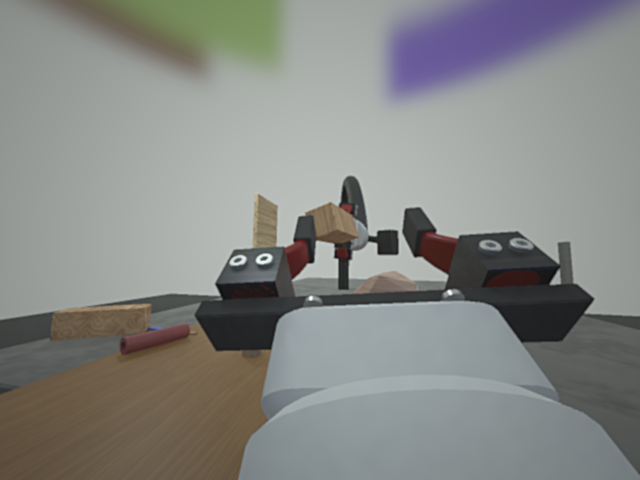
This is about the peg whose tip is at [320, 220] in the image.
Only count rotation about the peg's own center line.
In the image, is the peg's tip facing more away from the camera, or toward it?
toward
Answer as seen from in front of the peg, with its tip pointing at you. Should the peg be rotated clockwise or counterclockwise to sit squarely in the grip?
clockwise
